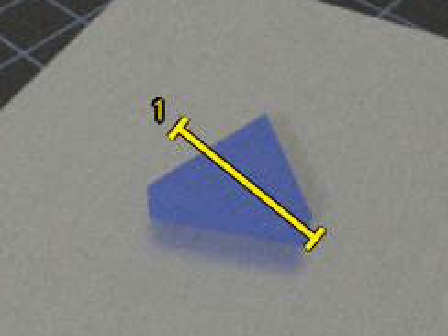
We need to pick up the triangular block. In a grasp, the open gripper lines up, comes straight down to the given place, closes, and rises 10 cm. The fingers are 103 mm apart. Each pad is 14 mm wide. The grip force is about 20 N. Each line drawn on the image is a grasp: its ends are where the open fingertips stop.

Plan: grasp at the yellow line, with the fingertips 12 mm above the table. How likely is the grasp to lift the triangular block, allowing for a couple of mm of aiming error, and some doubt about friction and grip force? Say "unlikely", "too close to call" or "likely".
likely
